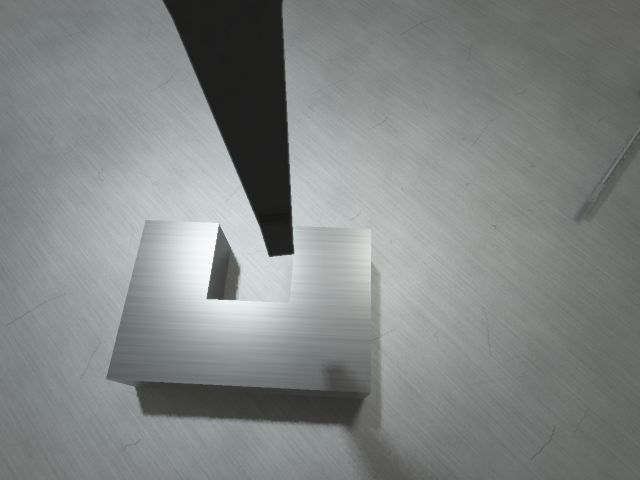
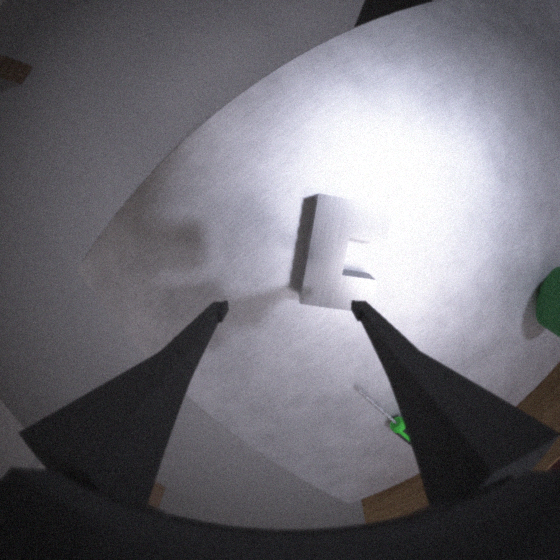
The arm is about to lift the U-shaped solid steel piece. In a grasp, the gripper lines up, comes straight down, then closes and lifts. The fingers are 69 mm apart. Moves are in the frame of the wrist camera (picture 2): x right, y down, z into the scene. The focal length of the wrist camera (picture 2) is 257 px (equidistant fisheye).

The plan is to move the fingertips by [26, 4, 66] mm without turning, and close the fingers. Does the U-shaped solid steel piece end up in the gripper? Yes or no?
No
